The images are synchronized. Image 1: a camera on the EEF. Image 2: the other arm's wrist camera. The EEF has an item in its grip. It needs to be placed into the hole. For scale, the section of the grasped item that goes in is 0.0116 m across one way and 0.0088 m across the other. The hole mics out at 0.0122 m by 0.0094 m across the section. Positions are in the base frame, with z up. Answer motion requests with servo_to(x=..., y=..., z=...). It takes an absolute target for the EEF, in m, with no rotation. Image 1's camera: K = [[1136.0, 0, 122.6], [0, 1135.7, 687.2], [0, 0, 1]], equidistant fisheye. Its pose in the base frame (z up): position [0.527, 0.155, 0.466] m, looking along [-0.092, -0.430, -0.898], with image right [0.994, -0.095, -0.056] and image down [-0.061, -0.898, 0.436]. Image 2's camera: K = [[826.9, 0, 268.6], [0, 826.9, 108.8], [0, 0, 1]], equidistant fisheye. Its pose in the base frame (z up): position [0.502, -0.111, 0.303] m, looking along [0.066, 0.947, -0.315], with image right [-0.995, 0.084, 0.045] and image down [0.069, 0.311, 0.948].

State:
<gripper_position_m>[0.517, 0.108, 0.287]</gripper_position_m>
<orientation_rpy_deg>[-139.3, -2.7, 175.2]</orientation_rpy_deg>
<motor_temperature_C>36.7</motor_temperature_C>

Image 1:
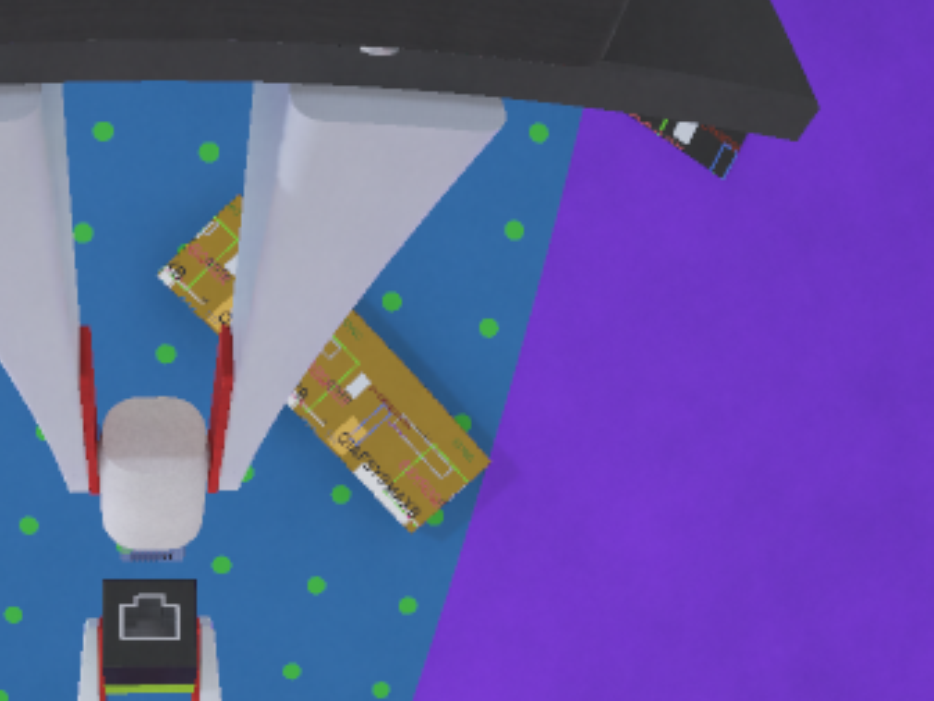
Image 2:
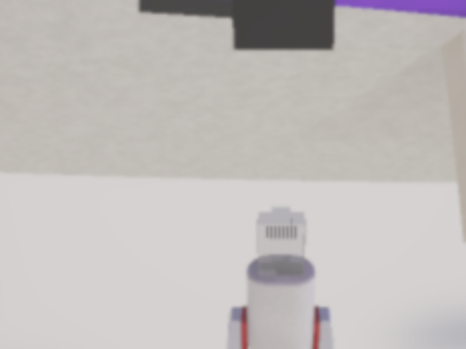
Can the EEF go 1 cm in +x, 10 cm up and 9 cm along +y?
servo_to(x=0.527, y=0.198, z=0.387)
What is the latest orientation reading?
[-139.3, -2.7, 175.2]
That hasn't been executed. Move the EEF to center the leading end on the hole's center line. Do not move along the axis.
servo_to(x=0.517, y=0.108, z=0.287)
